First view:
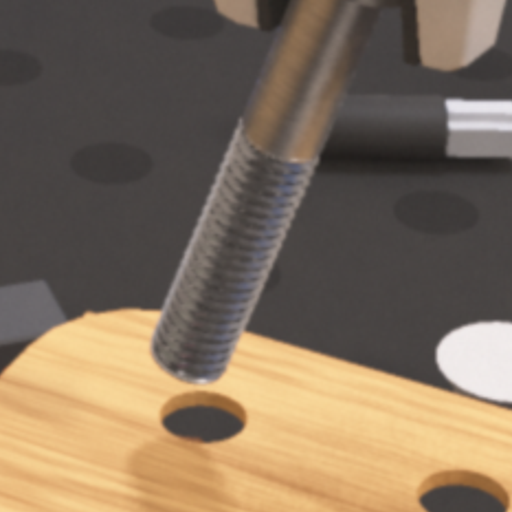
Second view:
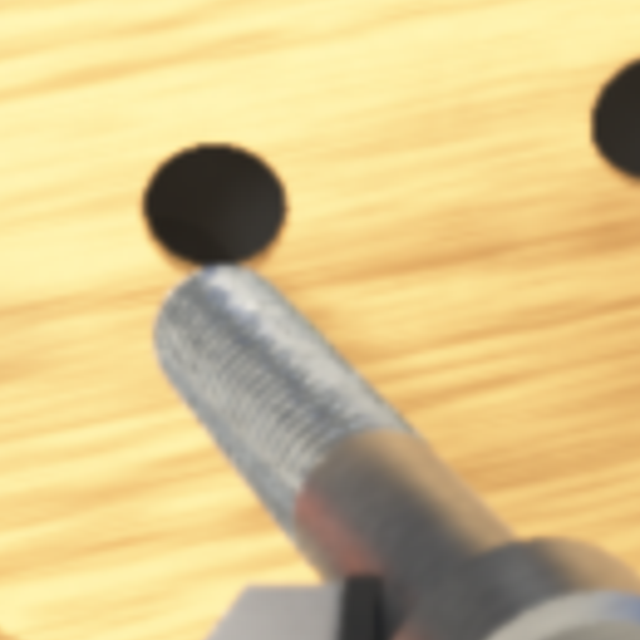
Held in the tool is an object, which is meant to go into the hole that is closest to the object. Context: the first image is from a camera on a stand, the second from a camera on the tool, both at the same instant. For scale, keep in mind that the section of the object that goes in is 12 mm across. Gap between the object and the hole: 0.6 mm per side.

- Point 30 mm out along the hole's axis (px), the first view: [211, 242]
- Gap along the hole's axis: 13.3 mm
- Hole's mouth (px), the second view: [215, 211]
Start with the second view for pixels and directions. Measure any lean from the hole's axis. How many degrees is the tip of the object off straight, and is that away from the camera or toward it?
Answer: 6.4°, away from the camera
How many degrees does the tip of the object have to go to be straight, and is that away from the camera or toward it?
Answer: 6.4°, toward the camera
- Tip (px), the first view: [186, 358]
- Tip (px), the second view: [217, 329]
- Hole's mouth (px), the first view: [203, 416]
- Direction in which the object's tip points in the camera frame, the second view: [-0.38, -0.20, 0.90]
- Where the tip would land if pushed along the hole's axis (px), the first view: [183, 434]
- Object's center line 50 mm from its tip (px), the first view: [303, 82]
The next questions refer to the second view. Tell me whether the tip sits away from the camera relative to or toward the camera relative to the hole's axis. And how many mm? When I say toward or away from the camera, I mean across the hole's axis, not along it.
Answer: Away, 5.4 mm
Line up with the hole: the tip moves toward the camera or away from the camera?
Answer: Toward
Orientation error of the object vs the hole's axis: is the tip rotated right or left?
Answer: Left
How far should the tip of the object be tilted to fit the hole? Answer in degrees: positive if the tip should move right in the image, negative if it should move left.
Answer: +16.0°
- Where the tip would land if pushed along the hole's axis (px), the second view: [220, 268]
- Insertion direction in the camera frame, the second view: [-0.10, -0.30, 0.95]
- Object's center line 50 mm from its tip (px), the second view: [417, 559]
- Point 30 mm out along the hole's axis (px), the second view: [206, 353]
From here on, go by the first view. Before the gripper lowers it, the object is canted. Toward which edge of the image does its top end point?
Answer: Right
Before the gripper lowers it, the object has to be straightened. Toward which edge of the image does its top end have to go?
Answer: Left
